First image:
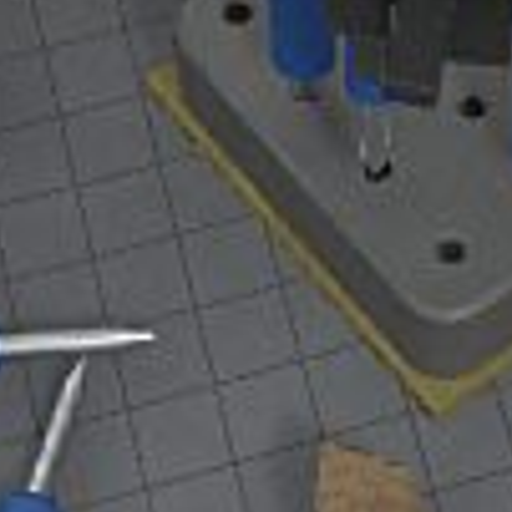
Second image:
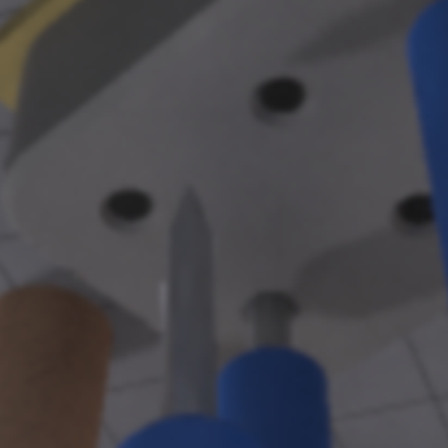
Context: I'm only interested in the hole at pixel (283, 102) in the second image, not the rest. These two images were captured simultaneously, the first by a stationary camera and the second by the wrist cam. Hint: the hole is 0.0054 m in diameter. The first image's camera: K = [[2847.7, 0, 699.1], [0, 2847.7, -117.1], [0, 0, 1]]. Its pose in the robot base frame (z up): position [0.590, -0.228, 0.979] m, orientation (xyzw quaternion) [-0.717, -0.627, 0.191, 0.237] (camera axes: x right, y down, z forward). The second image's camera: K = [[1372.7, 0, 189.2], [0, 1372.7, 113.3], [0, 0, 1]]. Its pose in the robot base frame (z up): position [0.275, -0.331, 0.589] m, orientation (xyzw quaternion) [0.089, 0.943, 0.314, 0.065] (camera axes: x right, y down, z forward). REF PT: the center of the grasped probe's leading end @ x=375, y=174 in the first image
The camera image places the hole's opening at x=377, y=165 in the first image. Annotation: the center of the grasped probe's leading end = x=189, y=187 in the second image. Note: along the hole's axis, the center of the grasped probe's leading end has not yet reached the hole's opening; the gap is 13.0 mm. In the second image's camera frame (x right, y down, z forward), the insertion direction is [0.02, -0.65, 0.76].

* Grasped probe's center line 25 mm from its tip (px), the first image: x=378, y=104
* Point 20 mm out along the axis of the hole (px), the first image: x=376, y=112
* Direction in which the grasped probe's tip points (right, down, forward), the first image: [-0.11, 0.62, 0.77]
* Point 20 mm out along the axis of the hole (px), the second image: x=290, y=228
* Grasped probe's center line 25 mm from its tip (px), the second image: x=189, y=379
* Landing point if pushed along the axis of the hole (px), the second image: x=191, y=108
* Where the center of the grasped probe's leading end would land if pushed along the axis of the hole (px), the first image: x=375, y=208

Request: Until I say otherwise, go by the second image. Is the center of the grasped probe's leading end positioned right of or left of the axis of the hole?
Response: Left

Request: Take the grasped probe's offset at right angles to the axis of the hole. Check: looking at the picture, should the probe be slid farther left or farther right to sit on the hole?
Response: Farther right

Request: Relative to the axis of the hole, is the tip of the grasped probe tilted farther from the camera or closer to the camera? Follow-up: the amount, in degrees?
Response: Closer, 2°

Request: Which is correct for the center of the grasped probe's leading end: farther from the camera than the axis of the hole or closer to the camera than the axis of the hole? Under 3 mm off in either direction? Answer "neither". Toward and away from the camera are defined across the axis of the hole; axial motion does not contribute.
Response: neither

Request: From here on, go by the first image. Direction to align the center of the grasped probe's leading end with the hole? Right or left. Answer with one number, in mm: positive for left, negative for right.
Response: -0.5

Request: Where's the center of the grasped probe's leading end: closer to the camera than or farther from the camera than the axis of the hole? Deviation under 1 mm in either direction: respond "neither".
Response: Closer
